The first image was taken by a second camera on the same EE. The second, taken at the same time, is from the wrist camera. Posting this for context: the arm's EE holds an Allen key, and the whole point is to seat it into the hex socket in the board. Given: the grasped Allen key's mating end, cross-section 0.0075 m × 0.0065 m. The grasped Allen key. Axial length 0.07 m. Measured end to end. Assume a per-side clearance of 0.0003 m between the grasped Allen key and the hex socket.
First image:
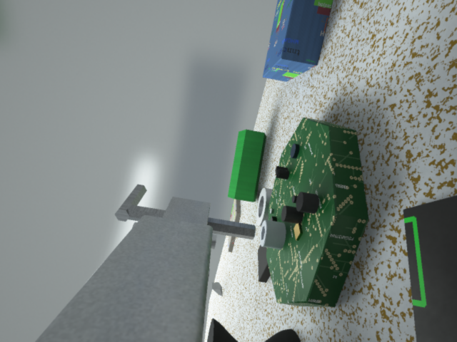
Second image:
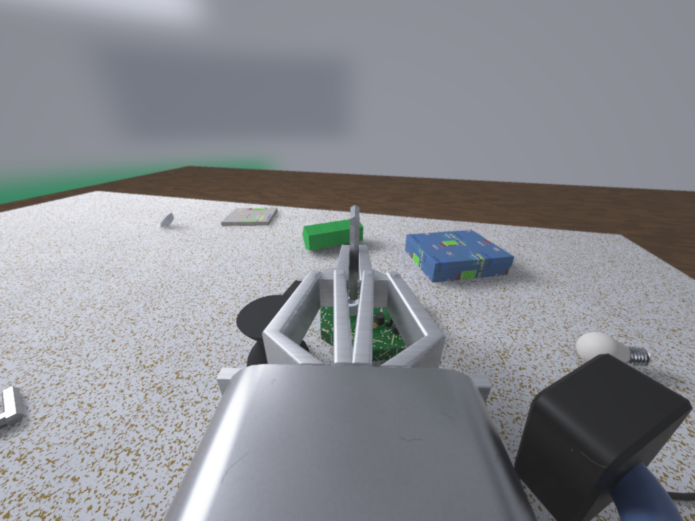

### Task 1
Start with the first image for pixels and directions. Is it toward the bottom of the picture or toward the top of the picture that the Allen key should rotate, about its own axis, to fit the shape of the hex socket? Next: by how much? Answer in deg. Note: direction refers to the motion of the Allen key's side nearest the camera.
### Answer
Hard to tell from this view: somewhere between 5° down and 36° down. A closer look or another angle would help.
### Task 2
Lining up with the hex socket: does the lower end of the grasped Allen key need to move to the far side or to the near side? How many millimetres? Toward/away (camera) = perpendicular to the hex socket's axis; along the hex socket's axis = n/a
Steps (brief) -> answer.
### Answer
The first image: tip at (254, 232), hex socket at (263, 232)
The second image: tip at (353, 298), hex socket at (351, 301)
Let g be the gap along the axis, d the offset away from the first image's camera, and s the offset downward in the first image
s ≈ 0.5 mm
In the first image it looks 4.3 mm out along the axis: 0.98 g + 0.22 d = 4.3
In the second image it looks 1.8 mm across the axis (right is positive): -0.59 d - 0.81 s = 1.8
Solving: g = 5.2 mm, d = -3.7 mm
Final answer: Far side, 3.7 mm
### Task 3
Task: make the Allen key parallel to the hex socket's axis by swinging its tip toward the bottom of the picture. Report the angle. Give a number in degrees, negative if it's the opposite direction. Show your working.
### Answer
Tip at (254, 232)
50 mm back along its center line: (157, 216)
If it were straight, that would be at (157, 216)
The difference has a component of 0.0 px toward the top of the picture
At about 2.02 px/mm, that's 0.0 / 2.02 = 0.0 mm
Its back end leans asin(0.0 / 50) = 0° that way
Final answer: 0
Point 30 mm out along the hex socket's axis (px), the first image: (207, 223)
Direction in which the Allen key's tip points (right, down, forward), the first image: [0.98, 0.17, 0.04]
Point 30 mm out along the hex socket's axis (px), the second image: (351, 269)
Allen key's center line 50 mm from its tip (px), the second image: (354, 241)
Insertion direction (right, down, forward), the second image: [0.00, 0.88, 0.47]
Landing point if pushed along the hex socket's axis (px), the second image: (353, 303)
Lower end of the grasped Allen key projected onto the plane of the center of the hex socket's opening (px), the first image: (264, 234)
